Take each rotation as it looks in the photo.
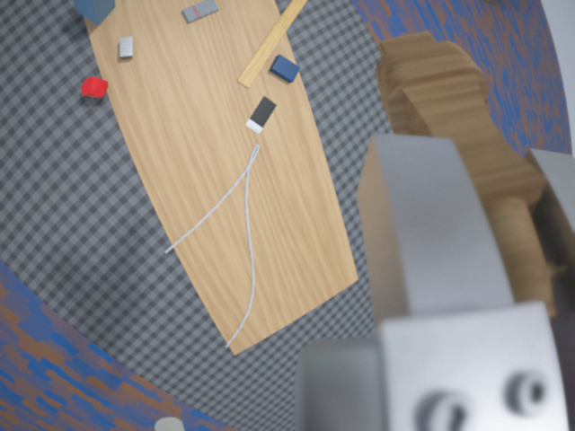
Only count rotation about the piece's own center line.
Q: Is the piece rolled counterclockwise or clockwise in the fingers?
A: counterclockwise
